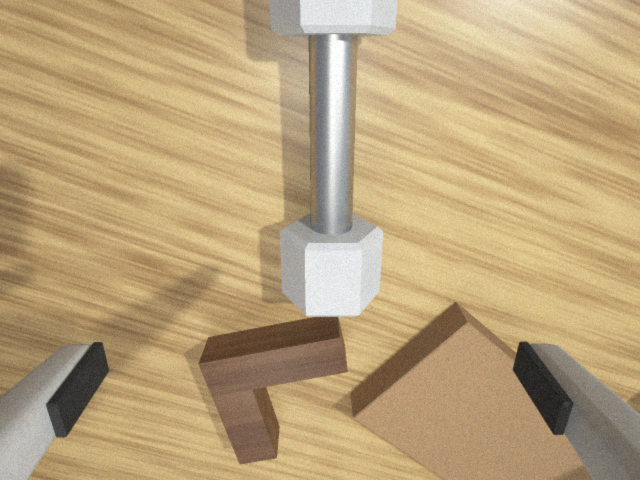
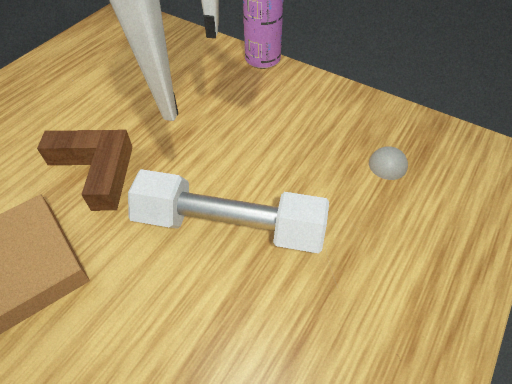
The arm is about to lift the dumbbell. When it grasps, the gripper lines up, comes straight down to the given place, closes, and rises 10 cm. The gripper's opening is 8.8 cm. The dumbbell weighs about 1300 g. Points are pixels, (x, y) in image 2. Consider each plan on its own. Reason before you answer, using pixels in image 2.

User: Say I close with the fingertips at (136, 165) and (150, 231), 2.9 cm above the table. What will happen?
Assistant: Way in: clear.
The fingers overlap it by 2.4 cm from their tips.
They meet a corner or a slope.
That's too steep for friction to hold.
Answer: It slips out of the fingers as they lift.

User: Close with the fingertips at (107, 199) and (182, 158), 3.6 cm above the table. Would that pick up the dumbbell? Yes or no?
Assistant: Way in: clear.
The fingers overlap it by 1.6 cm from their tips.
They meet a corner or a slope.
That's too steep for friction to hold.
Answer: No
